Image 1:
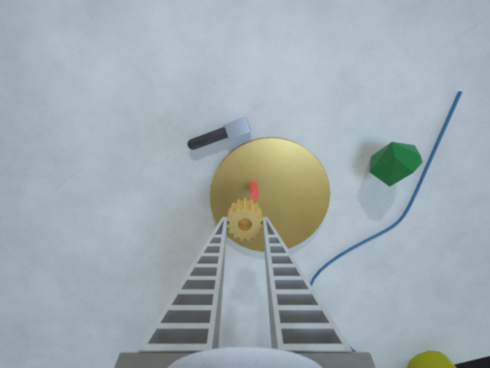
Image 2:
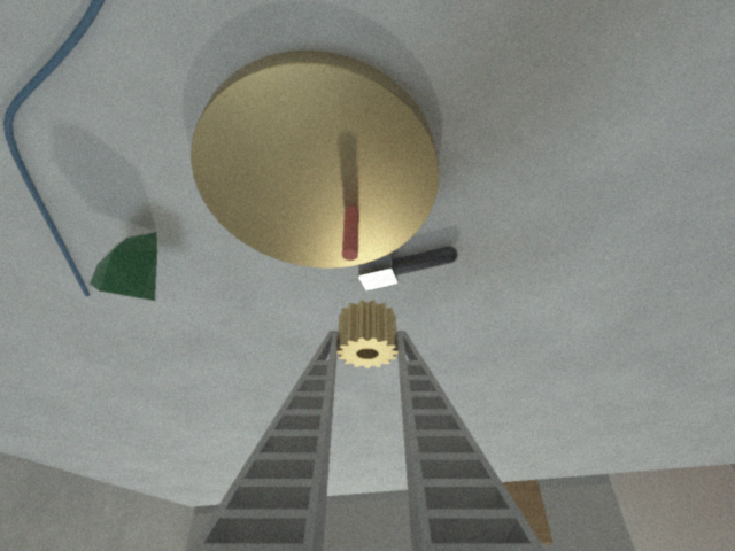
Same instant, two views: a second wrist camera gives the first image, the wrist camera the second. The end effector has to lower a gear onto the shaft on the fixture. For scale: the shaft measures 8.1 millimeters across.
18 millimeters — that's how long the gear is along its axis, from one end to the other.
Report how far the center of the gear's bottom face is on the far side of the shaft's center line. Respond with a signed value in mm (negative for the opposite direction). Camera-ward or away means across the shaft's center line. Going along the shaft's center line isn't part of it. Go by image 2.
-1.6
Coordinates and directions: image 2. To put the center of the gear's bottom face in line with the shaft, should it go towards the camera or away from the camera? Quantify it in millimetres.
1.6 mm away
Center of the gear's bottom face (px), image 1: (244, 213)
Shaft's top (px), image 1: (254, 195)
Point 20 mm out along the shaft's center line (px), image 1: (255, 203)
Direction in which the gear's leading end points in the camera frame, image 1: [0.00, -0.28, 0.96]
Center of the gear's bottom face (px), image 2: (367, 316)
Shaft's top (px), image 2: (350, 255)
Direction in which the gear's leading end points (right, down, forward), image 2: [0.00, -0.77, 0.64]
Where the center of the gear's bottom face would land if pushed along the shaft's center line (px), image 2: (367, 253)
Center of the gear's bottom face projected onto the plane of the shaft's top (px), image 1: (244, 196)
